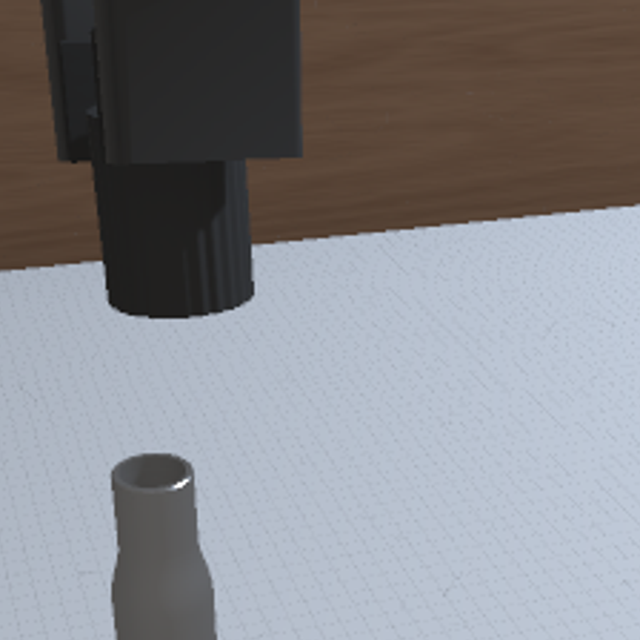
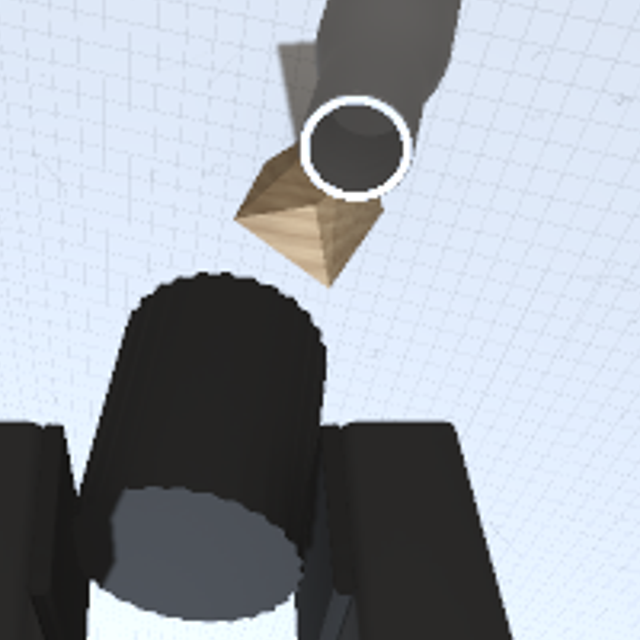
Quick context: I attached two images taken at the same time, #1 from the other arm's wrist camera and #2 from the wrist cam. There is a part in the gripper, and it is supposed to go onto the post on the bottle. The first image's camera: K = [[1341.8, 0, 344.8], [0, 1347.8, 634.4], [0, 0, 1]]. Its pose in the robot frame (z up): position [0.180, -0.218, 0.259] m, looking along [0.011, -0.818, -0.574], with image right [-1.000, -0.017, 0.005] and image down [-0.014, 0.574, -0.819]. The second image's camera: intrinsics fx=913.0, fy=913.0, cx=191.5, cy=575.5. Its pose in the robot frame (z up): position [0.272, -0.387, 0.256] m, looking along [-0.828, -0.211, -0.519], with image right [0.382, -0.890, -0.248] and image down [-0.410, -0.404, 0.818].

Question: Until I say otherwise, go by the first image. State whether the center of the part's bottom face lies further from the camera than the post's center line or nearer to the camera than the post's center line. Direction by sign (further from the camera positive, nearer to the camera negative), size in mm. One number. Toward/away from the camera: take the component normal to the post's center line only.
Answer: -6.4

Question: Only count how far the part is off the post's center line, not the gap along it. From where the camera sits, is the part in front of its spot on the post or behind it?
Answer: in front

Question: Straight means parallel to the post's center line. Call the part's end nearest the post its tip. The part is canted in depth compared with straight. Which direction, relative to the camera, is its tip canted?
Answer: Toward the camera

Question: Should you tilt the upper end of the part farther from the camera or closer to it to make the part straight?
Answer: closer

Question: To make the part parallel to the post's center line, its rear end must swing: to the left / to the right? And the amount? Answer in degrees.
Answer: right, 1.2 degrees

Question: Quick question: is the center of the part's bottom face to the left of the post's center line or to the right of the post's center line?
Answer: right

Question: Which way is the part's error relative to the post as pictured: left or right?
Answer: Right

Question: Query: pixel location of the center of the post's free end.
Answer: (152, 471)

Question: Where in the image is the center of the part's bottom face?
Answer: (181, 296)

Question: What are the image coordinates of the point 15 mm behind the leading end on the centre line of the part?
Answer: (171, 187)

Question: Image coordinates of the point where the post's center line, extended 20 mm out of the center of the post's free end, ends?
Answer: (141, 352)

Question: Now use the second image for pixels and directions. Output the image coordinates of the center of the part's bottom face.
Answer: (224, 355)

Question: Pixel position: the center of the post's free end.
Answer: (355, 150)

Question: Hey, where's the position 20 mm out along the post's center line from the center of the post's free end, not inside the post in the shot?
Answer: (324, 263)

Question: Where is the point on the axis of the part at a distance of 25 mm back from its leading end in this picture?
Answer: (184, 559)

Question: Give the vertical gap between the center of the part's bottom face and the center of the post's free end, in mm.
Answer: 30.7 mm

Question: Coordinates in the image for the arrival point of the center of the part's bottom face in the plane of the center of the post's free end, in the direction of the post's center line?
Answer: (284, 176)

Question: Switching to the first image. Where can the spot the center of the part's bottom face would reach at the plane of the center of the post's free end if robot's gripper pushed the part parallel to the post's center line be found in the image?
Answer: (194, 488)
